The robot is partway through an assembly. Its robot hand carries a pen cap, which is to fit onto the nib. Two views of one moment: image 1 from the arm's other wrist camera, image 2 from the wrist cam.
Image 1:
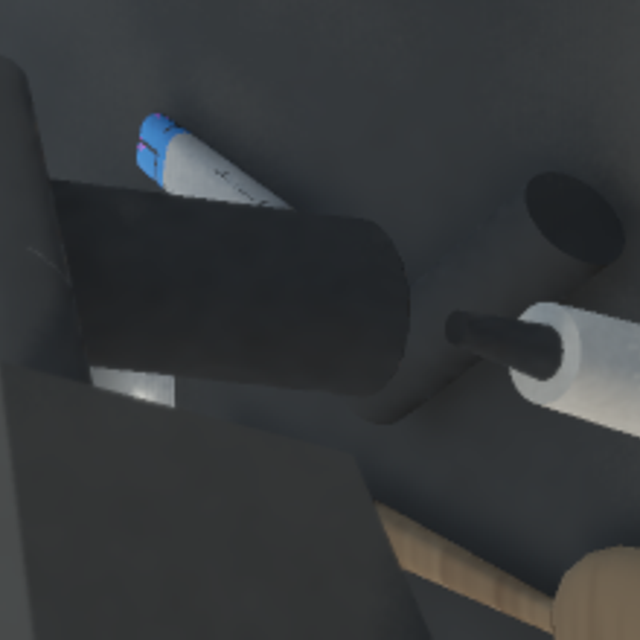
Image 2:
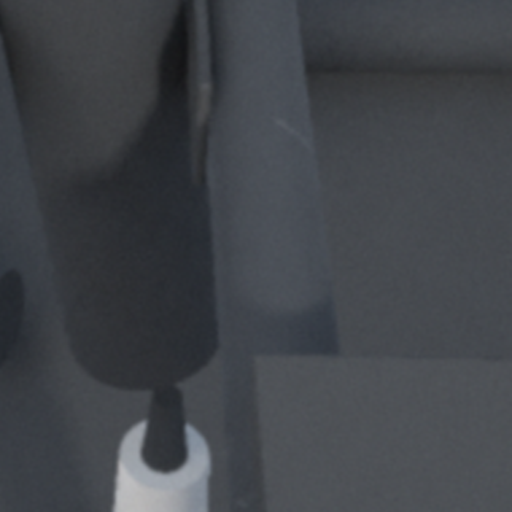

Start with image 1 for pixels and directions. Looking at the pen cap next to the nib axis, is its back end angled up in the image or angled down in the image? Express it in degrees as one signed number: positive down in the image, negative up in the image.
8

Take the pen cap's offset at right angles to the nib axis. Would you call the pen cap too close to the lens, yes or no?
No

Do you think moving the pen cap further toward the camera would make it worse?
No

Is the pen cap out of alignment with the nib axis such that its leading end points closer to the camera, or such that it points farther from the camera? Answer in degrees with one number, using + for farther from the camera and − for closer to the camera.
-2

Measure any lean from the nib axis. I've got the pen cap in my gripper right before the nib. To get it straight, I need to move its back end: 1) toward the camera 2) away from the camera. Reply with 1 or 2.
1

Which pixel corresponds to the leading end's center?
(363, 306)

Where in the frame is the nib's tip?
(455, 327)

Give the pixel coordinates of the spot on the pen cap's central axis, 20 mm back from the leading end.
(129, 278)

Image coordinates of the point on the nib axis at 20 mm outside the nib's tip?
(228, 262)

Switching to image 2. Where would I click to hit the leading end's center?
(146, 327)

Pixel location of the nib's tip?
(167, 395)

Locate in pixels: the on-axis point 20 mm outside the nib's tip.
(176, 235)

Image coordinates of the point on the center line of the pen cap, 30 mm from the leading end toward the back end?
(103, 80)

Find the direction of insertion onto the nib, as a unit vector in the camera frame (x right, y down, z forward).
[-0.01, 0.80, 0.60]

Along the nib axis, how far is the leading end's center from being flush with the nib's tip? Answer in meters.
0.0063 m

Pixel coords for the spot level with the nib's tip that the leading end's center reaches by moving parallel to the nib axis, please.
(144, 375)

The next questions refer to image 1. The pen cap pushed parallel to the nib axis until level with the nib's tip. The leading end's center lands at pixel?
(431, 325)

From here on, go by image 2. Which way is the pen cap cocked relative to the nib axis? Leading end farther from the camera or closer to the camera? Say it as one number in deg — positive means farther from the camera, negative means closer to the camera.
3

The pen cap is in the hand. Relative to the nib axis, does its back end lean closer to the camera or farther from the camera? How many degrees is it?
closer, 3°

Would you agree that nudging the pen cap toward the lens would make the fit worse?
No

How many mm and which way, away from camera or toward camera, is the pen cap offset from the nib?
2.2 mm away from the camera.
